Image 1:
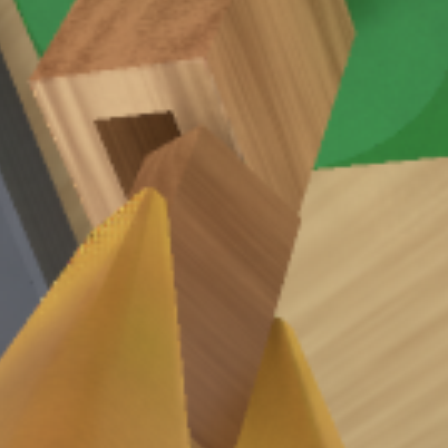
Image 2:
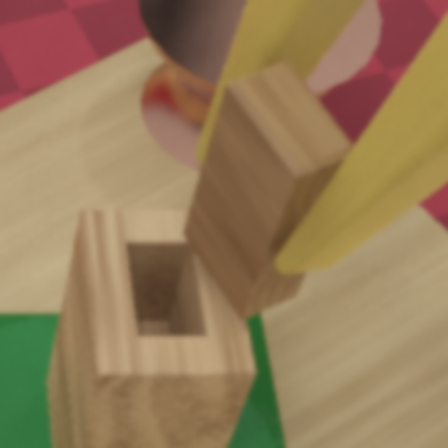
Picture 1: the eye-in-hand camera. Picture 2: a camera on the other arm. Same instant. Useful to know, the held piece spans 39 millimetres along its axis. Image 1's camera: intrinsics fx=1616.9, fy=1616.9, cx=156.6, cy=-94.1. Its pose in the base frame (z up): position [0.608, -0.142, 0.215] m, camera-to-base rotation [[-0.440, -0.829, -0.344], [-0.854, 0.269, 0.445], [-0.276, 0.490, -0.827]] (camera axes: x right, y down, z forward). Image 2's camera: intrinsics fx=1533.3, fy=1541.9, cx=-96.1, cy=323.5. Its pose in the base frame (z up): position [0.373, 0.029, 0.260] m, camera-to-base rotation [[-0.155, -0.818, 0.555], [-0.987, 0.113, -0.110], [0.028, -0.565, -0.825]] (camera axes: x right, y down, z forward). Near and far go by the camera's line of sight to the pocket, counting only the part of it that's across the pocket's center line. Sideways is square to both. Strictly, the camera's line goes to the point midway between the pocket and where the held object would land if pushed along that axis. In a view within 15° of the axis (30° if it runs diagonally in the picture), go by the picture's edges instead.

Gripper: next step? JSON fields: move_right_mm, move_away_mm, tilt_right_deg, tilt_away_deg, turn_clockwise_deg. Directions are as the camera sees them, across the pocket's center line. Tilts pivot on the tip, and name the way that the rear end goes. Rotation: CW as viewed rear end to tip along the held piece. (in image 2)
{"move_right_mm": -9.9, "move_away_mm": -4.8, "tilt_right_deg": 0, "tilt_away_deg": 4, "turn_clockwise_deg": 24}
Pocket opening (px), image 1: [156, 174]
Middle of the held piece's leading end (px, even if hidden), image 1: [225, 182]
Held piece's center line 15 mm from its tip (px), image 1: [194, 271]
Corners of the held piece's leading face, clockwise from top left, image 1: [157, 153], [204, 126], [293, 212], [244, 236]
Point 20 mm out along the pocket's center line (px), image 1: [109, 280]
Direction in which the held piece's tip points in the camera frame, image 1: [0.27, -0.55, 0.79]
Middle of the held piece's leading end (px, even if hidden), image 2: [237, 267]
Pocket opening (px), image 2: [165, 287]
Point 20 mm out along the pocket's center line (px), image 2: [187, 209]
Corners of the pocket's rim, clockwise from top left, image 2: [125, 241], [191, 241], [207, 336], [137, 336]
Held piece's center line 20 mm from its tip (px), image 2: [263, 194]
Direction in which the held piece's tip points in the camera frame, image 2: [-0.01, 0.51, 0.86]
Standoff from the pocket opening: 4.3 mm
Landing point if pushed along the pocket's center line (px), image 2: [232, 283]
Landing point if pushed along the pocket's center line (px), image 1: [233, 161]
